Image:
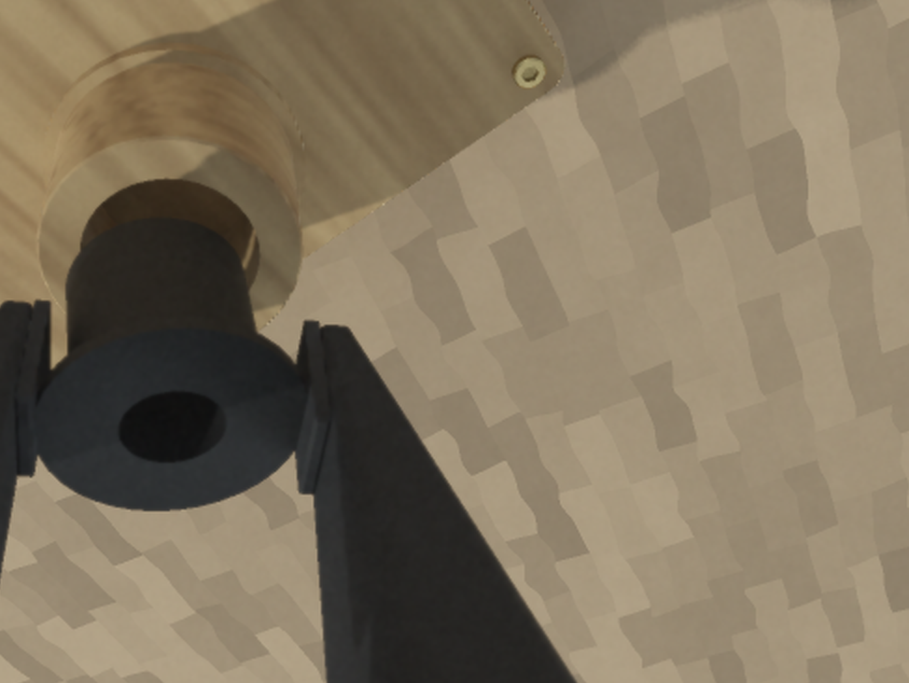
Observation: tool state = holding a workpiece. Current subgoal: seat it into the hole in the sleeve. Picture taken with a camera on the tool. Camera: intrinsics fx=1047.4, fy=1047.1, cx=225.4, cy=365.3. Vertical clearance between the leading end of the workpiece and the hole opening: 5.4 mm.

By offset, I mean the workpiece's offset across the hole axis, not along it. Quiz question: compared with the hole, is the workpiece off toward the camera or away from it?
Away from it
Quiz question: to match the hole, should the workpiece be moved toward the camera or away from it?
Toward it
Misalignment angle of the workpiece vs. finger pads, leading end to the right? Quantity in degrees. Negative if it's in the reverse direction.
-7
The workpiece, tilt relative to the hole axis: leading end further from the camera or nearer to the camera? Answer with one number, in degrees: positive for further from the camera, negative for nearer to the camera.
-5
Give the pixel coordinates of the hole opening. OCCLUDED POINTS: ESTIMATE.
[170, 257]
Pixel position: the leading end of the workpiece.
[156, 289]
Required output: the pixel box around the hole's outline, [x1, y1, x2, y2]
[80, 178, 259, 327]
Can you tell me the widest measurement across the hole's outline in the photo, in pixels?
180 px
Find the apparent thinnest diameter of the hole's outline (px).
148 px
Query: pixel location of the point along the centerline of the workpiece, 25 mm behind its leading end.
[171, 416]
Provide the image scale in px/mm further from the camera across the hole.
5.5
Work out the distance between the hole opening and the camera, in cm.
15.7 cm
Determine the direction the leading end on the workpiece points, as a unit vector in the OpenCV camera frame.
[-0.12, -0.71, 0.69]
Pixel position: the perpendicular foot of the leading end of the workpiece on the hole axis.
[169, 278]
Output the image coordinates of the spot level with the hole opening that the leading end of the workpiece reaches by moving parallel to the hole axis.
[157, 267]
